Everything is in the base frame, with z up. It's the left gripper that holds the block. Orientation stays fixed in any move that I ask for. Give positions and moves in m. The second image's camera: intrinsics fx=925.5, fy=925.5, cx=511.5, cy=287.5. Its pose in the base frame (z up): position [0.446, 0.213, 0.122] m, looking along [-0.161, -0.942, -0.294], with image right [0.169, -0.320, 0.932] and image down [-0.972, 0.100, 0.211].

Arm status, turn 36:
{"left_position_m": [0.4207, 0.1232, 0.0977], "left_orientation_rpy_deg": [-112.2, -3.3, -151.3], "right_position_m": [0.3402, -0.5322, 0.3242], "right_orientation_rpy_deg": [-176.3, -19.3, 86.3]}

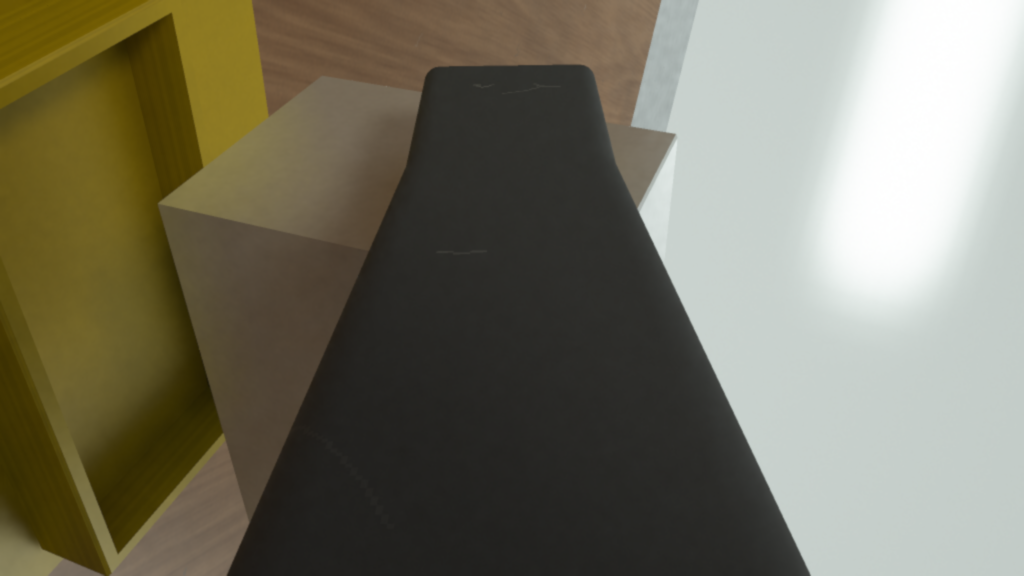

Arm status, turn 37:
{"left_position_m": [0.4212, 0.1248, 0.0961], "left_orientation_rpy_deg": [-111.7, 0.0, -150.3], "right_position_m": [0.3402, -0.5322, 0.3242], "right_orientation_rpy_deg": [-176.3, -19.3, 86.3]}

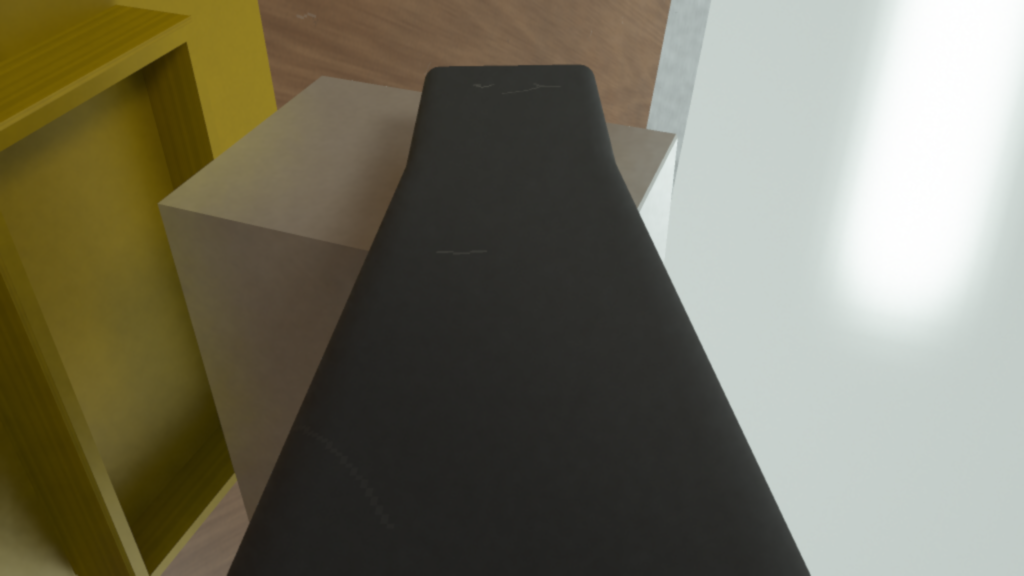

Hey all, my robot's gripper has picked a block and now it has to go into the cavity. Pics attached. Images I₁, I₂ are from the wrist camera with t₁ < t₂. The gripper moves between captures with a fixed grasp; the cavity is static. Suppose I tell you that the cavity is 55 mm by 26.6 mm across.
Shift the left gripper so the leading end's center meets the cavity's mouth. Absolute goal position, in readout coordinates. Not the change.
[0.4213, 0.1259, 0.0807]
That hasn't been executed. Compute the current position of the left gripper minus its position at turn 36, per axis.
[0.0005, 0.0016, -0.0016]
